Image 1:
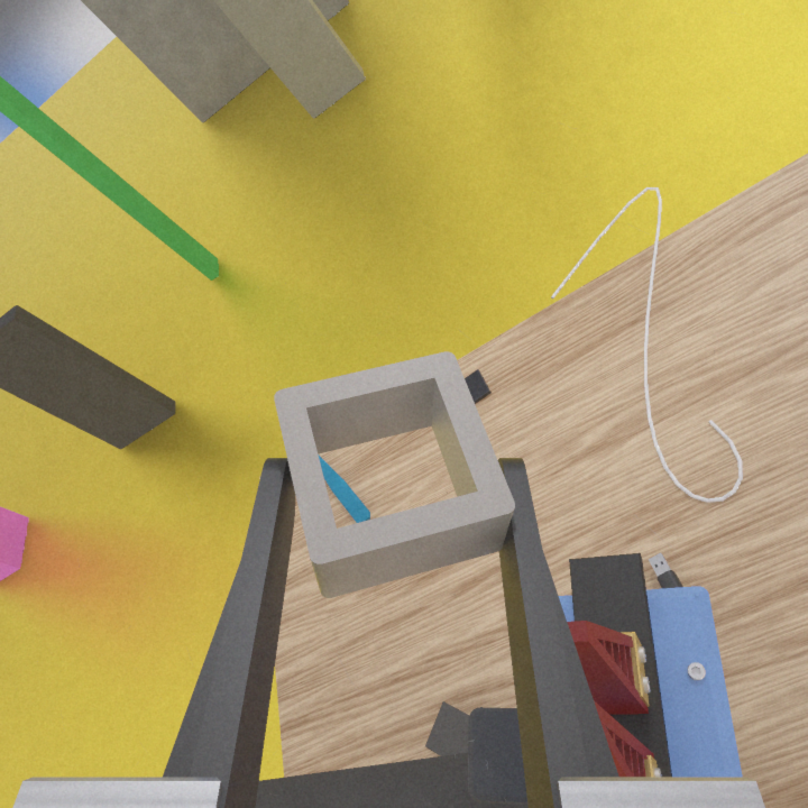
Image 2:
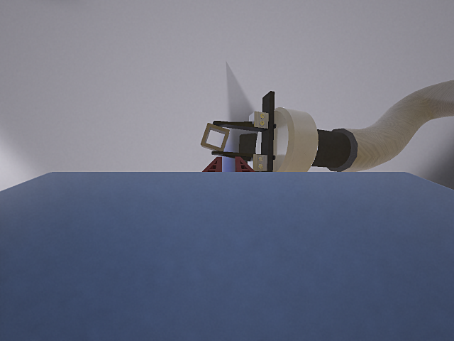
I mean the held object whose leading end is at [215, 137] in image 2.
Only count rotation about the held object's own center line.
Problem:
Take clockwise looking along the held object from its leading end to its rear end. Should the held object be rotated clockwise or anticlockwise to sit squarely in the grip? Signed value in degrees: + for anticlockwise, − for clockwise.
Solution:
16
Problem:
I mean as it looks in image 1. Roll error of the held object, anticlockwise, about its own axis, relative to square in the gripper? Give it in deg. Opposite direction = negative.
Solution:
16
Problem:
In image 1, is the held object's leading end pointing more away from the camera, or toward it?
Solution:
Away
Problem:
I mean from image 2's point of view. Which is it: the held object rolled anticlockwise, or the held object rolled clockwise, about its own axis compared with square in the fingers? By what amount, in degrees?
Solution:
Clockwise, 16°
